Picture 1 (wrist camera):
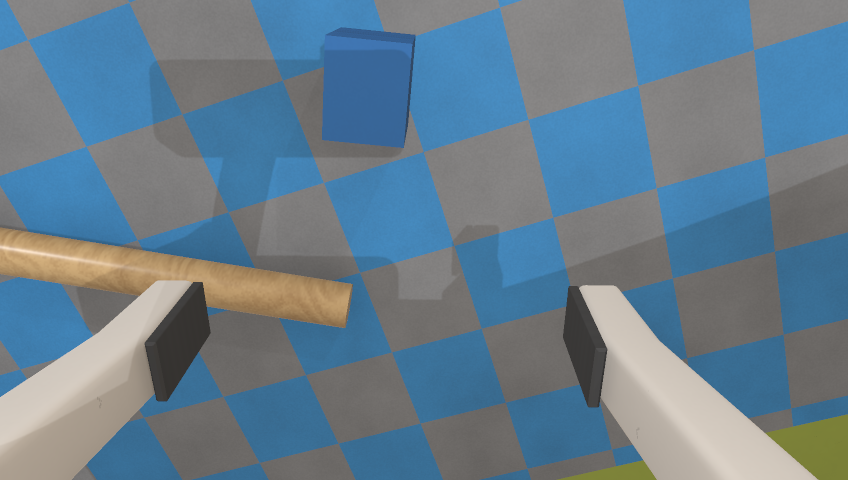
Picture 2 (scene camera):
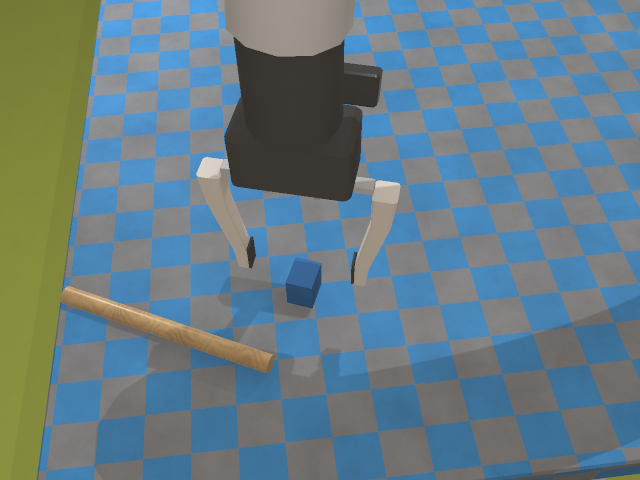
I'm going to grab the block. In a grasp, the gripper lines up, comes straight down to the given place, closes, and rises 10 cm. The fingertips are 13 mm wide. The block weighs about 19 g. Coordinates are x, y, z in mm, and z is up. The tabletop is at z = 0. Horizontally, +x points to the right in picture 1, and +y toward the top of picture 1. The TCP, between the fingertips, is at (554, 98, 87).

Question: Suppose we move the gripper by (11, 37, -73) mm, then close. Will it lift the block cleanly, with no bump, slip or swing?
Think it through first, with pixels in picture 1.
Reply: Open fingertips: (309, 81) and (565, 83)
Their height above the table: 14 mm
Way in: clear.
The fingers overlap it by 16 mm from their tips.
Width at the pads: 23 mm
Once gripped, the pads press on it head-on.
Weight: about 19 g
Center of mass: (371, 84), 1 mm horizontally from the middle of where it's gripped
The pads can hold that.
Answer: Yes.

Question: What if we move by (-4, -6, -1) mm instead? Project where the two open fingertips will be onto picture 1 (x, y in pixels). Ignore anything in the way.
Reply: (195, 329) and (544, 333)

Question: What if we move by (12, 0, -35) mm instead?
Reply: (296, 243) and (583, 246)

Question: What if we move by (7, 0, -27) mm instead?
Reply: (271, 255) and (572, 258)

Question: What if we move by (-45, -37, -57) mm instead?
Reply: (147, 318) and (382, 321)
